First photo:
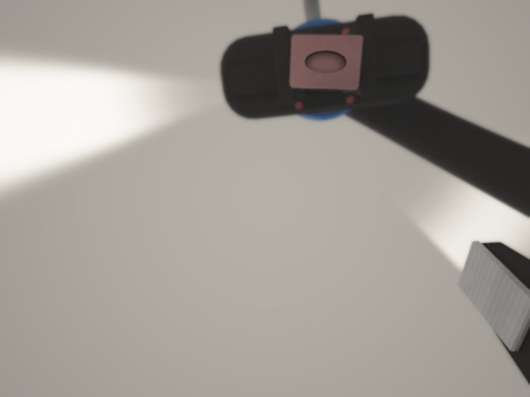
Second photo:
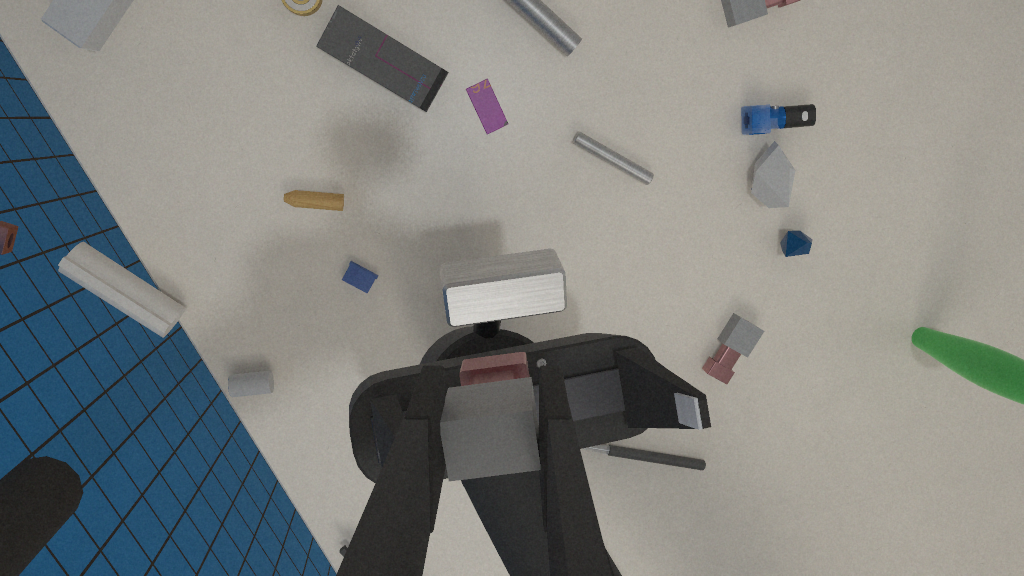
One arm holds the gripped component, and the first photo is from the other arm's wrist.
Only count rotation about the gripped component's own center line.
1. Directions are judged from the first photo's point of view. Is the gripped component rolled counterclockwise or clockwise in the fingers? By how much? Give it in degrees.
8 deg clockwise

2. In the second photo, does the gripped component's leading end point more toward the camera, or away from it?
away
